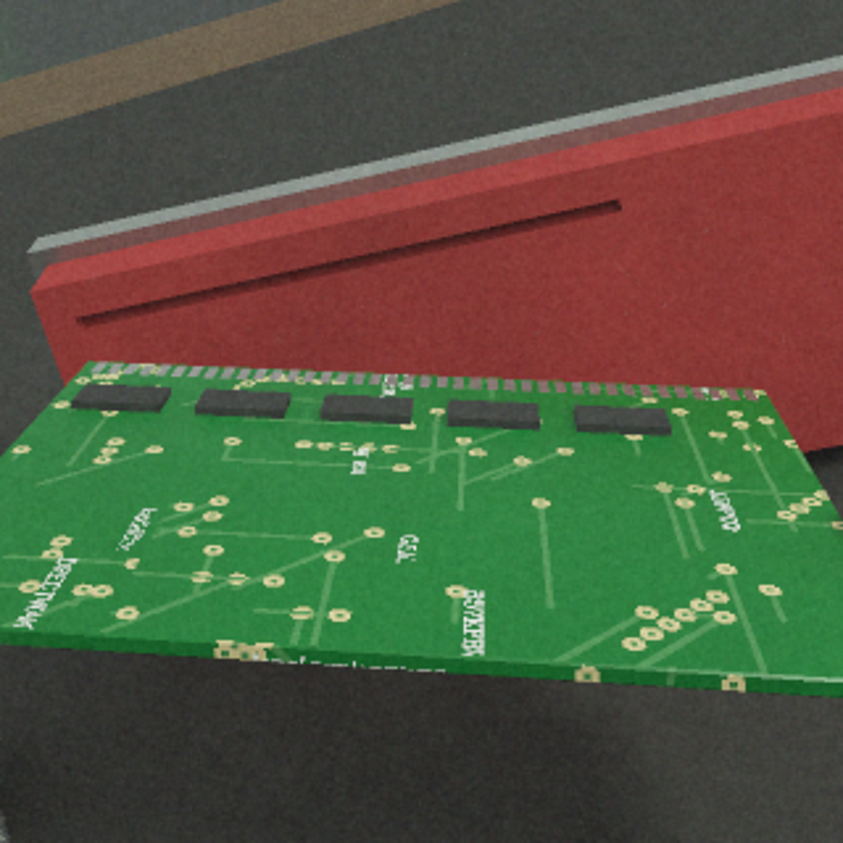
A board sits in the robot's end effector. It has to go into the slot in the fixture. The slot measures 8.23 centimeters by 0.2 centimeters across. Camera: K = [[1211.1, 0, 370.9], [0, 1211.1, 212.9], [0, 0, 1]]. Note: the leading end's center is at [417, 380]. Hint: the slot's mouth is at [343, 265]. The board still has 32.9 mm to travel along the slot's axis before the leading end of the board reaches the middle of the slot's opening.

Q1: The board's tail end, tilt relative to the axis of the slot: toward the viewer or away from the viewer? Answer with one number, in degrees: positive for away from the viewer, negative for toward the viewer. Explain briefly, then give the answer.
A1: If it were straight, the board would be seen about 28° from end-on
It's seen about 21° from end-on
Its tail end leans 28 - 21 = 7° toward the viewer, so its leading end points away from the viewer
So: -7
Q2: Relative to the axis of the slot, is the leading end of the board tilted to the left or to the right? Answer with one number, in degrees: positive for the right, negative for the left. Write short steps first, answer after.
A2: Leading end at [417, 380]
50 mm back along its center line: [384, 602]
If it were straight, that would be at [428, 668]
The difference has a component of 46.9 px to the left
At about 12.15 px/mm, that's 46.9 / 12.15 = 3.9 mm
Its tail end leans asin(3.9 / 50) = 4° that way, so its leading end points to the right
So: 4
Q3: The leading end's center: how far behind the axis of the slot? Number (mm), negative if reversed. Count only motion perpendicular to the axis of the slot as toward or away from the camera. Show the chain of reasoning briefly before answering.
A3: Leading end at [417, 380], slot at [343, 265]
Gap along the axis ≈ 32.9 mm
Pushed straight in, it lands at [414, 274]
Its miss has a component of 6.0 px away from the viewer
Scale that way ≈ 6.27 px/mm
Offset = 6.0 / 6.27 = 1.0 mm
So: 1.0
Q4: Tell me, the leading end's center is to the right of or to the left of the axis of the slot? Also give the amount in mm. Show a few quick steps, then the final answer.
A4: Leading end at [417, 380], slot at [343, 265]
Gap along the axis ≈ 32.9 mm
Pushed straight in, it lands at [414, 274]
Its miss has a component of 71.3 px to the right
Scale that way ≈ 6.8 px/mm
Offset = 71.3 / 6.8 = 10.5 mm
So: 10.5 mm right
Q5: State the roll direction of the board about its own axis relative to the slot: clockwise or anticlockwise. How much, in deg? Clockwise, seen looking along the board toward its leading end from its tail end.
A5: 14° clockwise
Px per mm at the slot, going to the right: 6.8
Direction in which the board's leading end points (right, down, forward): [0.09, -0.23, 0.97]
